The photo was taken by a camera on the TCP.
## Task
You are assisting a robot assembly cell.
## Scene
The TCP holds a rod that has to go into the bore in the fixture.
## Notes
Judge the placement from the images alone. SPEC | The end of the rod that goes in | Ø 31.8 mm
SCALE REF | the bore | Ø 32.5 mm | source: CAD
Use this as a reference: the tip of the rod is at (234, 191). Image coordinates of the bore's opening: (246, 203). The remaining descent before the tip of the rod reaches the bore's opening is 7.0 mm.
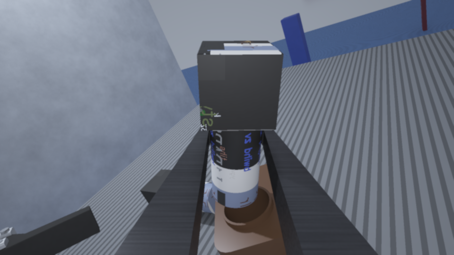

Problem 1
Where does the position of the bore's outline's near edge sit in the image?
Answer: (253, 219)
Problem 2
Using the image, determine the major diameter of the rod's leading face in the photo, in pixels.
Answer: 45
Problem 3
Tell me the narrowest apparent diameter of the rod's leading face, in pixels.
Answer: 31
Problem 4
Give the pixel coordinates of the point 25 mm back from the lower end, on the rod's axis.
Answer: (235, 161)
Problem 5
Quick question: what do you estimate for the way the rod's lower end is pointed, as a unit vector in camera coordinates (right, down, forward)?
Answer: [0.00, 0.89, 0.46]
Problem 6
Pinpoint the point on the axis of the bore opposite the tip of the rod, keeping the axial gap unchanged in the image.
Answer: (242, 196)
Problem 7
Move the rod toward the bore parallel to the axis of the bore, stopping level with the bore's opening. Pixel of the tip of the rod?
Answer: (238, 198)
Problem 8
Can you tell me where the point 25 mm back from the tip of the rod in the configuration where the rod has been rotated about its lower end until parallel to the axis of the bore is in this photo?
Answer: (221, 163)
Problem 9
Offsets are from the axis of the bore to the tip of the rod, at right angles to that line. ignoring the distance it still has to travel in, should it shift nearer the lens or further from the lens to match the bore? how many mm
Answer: nearer the lens, 8.8 mm
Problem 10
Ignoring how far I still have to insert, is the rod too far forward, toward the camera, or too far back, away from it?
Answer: It's too far back.
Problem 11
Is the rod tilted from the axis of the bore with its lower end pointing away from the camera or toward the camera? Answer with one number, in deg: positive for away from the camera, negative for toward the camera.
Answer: 8
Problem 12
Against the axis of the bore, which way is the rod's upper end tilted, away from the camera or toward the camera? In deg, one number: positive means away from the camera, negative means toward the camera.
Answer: -8
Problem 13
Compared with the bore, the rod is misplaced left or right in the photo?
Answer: Left
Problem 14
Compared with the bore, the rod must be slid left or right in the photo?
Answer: Right
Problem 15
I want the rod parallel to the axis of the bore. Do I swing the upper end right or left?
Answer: left
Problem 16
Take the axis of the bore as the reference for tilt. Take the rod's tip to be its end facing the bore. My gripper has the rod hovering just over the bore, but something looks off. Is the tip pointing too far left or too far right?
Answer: Too far left.
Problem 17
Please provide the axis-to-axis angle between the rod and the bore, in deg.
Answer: 21
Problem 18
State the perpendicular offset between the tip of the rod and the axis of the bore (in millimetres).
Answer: 9.4
